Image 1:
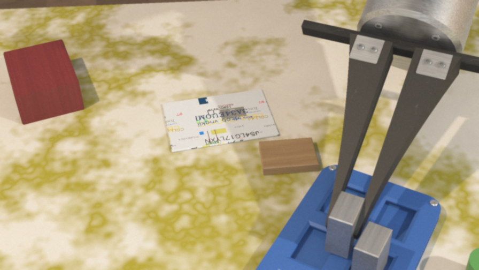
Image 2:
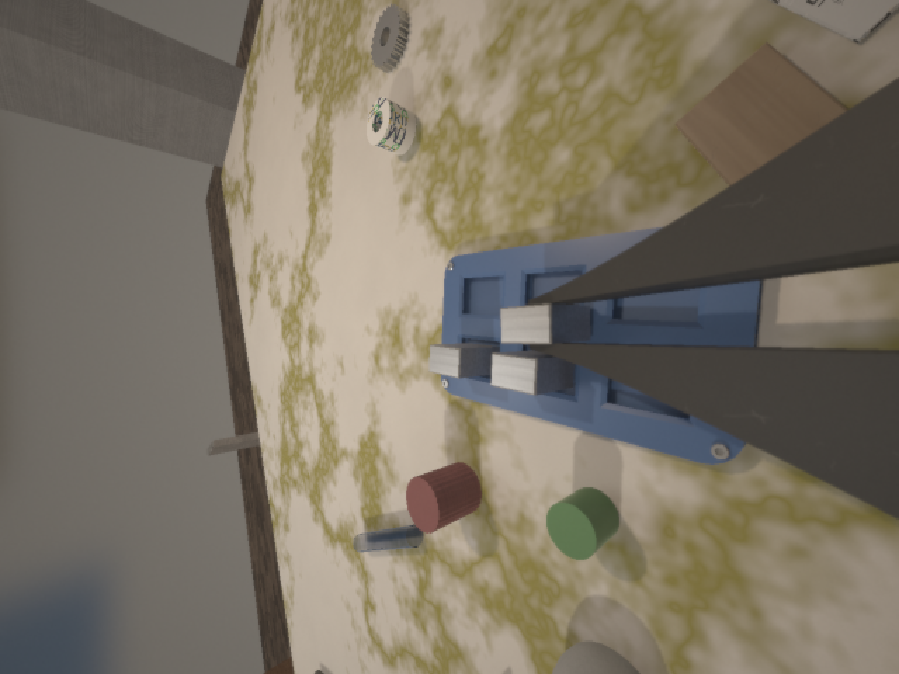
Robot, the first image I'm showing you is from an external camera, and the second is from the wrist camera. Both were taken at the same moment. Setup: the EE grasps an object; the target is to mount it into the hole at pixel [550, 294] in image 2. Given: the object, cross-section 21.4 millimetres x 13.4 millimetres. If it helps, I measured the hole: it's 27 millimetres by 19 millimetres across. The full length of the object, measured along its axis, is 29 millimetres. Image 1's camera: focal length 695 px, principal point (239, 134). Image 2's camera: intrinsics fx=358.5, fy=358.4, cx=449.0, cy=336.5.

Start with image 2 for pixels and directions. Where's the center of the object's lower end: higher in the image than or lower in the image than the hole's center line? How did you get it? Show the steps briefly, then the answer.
Leading end at (565, 323), hole at (550, 294)
Gap along the axis ≈ 1.2 mm
Pushed straight in, it lands at (567, 323)
Its miss has a component of 28.1 px down in the image
Scale that way ≈ 2.41 px/mm
Offset = 28.1 / 2.41 = 11.7 mm
So: Lower

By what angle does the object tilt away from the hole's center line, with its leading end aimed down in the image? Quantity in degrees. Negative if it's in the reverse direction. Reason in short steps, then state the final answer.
Leading end at (565, 323)
20 mm back along its center line: (537, 324)
If it were straight, that would be at (537, 323)
The difference has a component of 1.4 px down in the image
At about 2.7 px/mm, that's 1.4 / 2.7 = 0.5 mm
Its tail end leans asin(0.5 / 20) = 1° that way, so its leading end points up in the image
So: -1

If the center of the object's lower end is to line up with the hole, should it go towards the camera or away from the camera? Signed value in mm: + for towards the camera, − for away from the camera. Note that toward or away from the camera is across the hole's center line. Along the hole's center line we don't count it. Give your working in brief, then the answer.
Image 2: leading end at (565, 323), hole at (550, 294)
Image 1: leading end at (341, 241), hole at (315, 245)
Let g be the gap along the axis, d the offset away from image 2's camera, and s the offset downward in image 2
s ≈ 11.7 mm
In image 2 it looks -8.0 mm out along the axis: 0.53 g + 0.85 d - 0.06 s = -8.0
In image 1 it looks 3.6 mm out along the axis: 0.65 g - 0.69 d - 0.31 s = 3.6
Solving: g = 1.2 mm, d = -9.3 mm
So: -9.3
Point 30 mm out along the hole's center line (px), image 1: (318, 209)
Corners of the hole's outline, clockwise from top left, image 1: (310, 223), (340, 235), (321, 268), (289, 256)
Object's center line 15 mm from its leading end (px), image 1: (344, 223)
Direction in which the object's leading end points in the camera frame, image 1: [0.00, 0.75, 0.66]
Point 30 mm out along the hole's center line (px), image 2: (505, 288)
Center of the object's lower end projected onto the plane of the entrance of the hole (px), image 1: (341, 243)
